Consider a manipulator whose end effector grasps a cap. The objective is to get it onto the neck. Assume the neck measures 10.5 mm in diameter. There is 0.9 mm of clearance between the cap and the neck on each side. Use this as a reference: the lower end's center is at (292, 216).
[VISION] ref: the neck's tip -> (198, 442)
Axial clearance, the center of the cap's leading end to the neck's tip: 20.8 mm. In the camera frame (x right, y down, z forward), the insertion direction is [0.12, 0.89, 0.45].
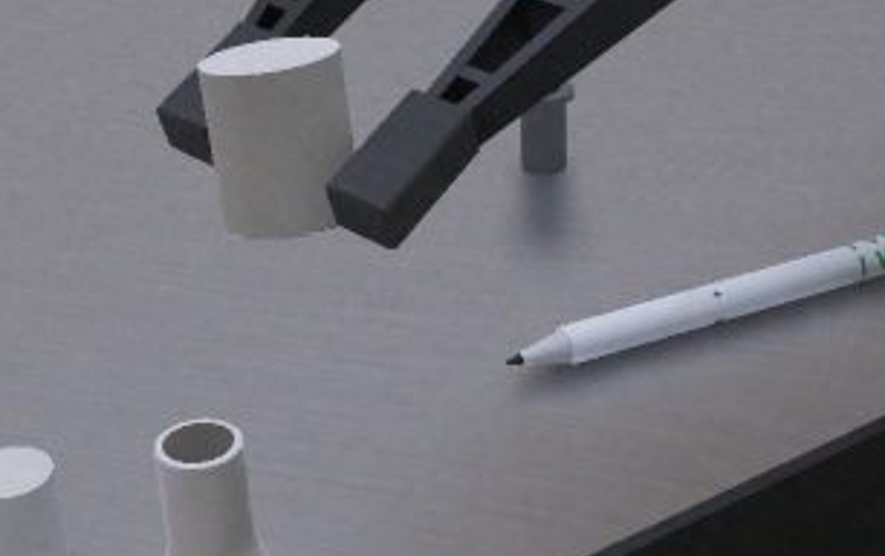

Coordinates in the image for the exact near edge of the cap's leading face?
(297, 238)

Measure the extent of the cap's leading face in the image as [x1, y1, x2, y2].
[224, 193, 361, 240]

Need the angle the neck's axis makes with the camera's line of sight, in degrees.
57 deg

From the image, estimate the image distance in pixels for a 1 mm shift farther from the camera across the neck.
4.7

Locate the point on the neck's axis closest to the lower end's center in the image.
(176, 285)

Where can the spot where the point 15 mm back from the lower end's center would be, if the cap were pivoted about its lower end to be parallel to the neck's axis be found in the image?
(280, 98)

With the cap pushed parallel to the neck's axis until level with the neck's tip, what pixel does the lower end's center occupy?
(307, 366)

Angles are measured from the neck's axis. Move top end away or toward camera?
toward

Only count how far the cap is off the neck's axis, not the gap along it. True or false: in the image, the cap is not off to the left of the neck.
True

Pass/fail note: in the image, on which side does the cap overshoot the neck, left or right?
Right

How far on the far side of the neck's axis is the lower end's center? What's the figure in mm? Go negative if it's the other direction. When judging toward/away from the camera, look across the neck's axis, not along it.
14.4

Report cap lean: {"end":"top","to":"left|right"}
{"end":"top","to":"left"}
